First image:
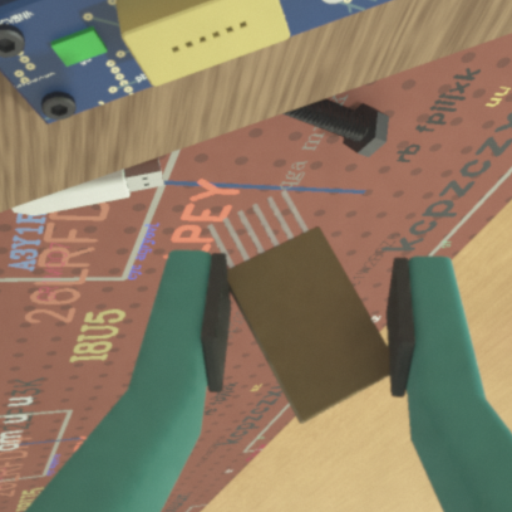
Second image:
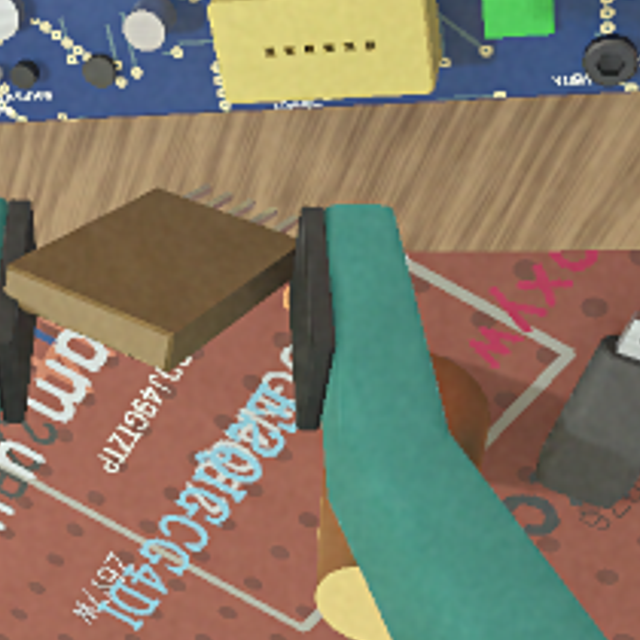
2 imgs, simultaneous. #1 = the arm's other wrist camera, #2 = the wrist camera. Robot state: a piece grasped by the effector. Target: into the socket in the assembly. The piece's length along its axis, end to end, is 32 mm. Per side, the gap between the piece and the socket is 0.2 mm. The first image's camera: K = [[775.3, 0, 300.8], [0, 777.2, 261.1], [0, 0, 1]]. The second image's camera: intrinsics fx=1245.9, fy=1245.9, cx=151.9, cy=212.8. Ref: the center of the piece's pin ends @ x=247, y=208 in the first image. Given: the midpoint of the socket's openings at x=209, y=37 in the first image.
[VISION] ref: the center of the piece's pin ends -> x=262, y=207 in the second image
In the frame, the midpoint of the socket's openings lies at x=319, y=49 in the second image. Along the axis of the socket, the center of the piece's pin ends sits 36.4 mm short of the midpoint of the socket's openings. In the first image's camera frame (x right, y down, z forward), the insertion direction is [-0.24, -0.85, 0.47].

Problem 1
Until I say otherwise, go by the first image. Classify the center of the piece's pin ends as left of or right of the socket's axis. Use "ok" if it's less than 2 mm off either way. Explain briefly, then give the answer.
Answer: Tip at x=247, y=208, socket at x=209, y=37
Gap along the axis ≈ 36.4 mm
Pushed straight in, it lands at x=204, y=39
Its miss has a component of 4.5 px left
Scale that way ≈ 5.7 px/mm
Offset = 4.5 / 5.7 = 0.8 mm
Answer: ok

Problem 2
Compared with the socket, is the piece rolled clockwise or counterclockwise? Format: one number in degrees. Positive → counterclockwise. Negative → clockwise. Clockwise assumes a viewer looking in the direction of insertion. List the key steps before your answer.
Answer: Across its tip, its midline runs from x=207, y=226 to x=285, y=190
Matched to the socket, that would run from x=209, y=230 to x=285, y=186
So it's rolled about 15° clockwise
Answer: -15

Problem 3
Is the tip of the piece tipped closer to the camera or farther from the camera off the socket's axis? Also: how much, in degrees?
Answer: closer, 15 degrees

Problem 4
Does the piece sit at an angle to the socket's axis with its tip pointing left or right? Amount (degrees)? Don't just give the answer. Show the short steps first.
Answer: Tip at x=247, y=208
30 mm back along its center line: x=342, y=381
If it were straight, that would be at x=292, y=390
The difference has a component of 52.0 px right
At about 7.12 px/mm, that's 52.0 / 7.12 = 7.3 mm
Its rear end leans asin(7.3 / 30) = 14° that way, so its tip points left
Answer: left, 14 degrees
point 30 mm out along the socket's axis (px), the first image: x=243, y=173
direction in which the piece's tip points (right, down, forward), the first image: [-0.48, -0.85, 0.21]
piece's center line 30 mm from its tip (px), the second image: x=100, y=307
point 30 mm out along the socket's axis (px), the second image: x=268, y=174
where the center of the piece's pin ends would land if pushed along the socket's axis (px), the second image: x=325, y=48

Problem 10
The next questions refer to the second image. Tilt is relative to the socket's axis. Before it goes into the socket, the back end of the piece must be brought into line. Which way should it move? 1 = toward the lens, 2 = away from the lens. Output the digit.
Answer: 2

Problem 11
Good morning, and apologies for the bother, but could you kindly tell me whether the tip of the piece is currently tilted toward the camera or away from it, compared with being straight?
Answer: Away
